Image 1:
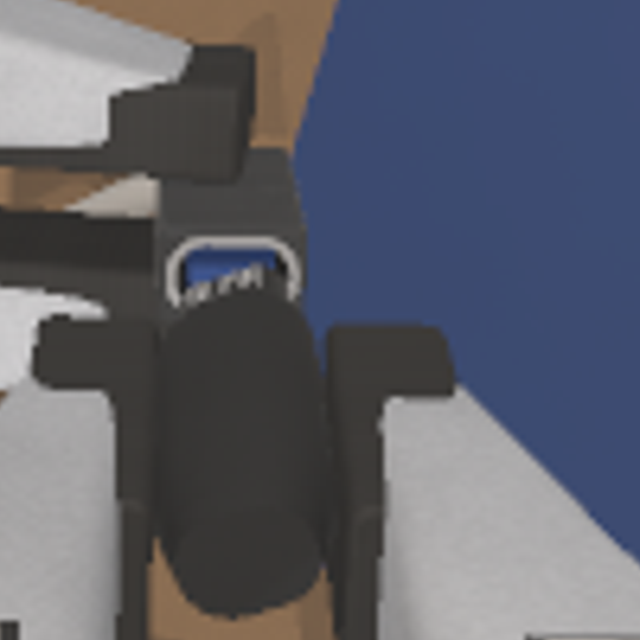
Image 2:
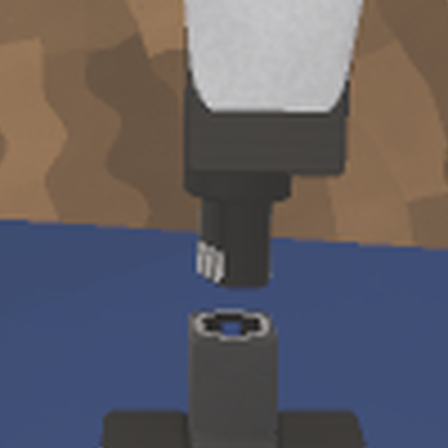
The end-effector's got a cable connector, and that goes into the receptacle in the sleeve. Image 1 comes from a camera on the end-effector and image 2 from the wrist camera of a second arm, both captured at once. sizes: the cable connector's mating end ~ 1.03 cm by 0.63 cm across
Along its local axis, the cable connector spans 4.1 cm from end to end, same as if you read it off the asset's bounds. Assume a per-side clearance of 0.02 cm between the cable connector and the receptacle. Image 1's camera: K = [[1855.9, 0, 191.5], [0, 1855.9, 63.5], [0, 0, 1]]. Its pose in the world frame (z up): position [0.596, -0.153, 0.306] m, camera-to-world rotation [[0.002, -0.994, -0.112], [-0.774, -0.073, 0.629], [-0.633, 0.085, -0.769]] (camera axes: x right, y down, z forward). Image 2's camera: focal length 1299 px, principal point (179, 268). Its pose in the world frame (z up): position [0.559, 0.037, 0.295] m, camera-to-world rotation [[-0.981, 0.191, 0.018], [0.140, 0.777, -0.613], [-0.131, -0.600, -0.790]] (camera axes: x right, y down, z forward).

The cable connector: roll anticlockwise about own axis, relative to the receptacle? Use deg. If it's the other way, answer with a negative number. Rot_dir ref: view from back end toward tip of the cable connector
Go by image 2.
21

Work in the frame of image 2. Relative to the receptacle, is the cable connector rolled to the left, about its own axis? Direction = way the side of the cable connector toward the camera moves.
No

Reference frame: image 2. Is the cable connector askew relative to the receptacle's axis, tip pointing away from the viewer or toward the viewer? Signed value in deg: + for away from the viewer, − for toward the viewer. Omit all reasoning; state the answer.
2

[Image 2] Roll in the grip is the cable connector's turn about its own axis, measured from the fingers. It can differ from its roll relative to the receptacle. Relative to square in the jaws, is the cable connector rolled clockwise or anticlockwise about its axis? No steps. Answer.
Anticlockwise

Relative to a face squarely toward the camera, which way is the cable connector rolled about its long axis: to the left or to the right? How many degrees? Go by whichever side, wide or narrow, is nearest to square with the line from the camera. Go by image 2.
Right, 24 degrees
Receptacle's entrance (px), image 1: (232, 278)
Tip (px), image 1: (235, 304)
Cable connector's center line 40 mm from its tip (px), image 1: (247, 556)
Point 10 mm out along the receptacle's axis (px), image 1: (238, 324)
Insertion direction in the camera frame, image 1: [-0.03, -0.30, 0.95]
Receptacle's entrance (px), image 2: (231, 324)
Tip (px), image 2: (233, 279)
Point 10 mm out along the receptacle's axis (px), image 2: (232, 239)
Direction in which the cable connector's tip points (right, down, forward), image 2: [-0.02, 0.98, 0.22]
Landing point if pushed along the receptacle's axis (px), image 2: (233, 324)
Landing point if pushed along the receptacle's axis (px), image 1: (232, 279)
